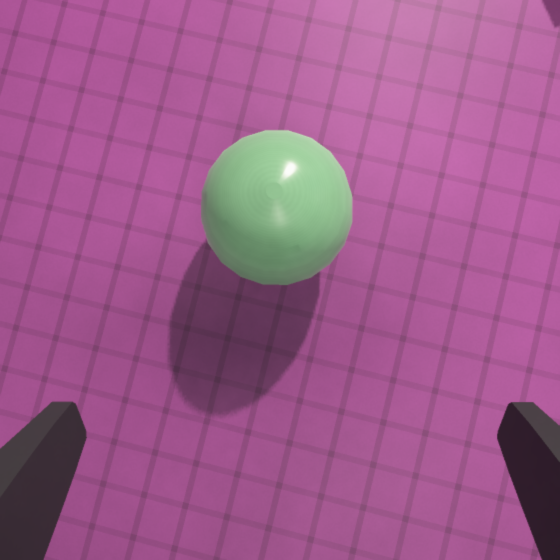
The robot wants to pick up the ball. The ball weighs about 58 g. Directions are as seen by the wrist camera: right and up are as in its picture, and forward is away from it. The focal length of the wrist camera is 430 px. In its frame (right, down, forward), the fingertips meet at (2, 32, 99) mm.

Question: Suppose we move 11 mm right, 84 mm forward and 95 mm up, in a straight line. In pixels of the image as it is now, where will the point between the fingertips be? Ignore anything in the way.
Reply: (310, 132)

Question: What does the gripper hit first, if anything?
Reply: The ball

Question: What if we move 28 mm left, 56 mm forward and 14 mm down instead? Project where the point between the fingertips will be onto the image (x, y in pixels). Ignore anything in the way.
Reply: (207, 407)

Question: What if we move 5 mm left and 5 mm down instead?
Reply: (270, 440)

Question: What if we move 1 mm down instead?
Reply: (289, 424)

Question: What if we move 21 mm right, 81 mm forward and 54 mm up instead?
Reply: (335, 227)

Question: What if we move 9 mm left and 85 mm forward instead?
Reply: (264, 354)

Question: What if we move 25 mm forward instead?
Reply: (287, 390)

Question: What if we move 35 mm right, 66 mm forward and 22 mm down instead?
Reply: (377, 421)
